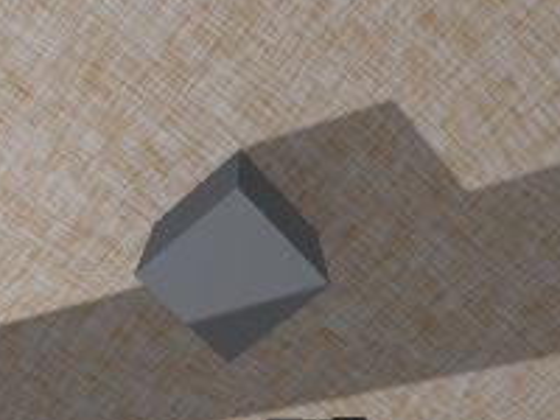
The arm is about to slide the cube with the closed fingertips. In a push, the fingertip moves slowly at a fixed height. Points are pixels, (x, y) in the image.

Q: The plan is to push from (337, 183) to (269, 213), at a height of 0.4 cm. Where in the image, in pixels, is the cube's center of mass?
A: (234, 252)

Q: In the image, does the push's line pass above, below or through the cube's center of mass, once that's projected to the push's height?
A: Through it

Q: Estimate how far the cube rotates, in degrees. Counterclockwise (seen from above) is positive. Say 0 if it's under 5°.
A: 0
